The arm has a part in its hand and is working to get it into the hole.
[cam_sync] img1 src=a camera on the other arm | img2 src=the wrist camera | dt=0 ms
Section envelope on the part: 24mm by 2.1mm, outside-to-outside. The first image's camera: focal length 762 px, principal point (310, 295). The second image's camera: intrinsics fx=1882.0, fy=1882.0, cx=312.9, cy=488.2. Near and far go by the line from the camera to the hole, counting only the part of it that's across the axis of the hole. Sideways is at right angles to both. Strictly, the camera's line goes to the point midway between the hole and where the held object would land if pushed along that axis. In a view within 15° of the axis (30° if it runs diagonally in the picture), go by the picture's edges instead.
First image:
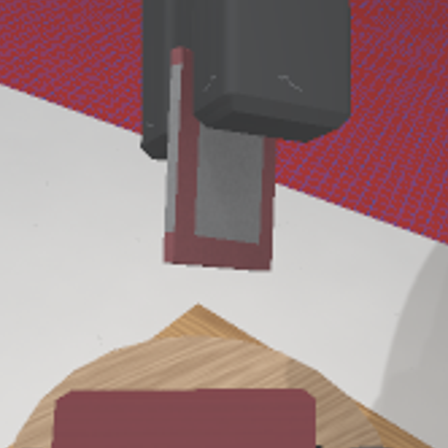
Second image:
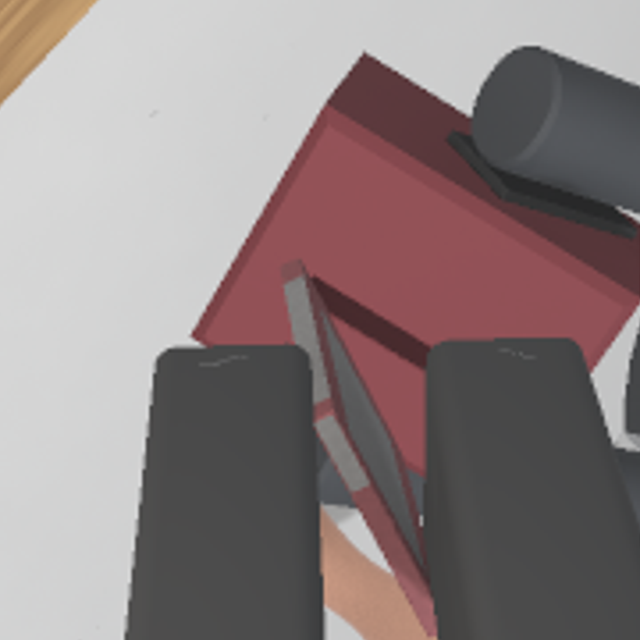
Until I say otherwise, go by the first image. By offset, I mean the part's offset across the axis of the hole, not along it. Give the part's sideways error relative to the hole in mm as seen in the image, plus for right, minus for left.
+4.6 mm
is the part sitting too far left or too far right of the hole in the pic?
too far right
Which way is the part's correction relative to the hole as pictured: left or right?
Left
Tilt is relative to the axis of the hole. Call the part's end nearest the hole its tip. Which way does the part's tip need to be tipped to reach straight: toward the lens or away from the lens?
Toward the lens, by 16°.
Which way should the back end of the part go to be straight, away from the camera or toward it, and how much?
Away from the camera, 16 degrees.
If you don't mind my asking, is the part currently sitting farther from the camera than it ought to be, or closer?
farther
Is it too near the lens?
No
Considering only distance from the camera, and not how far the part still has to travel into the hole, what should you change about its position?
Move it closer to the camera
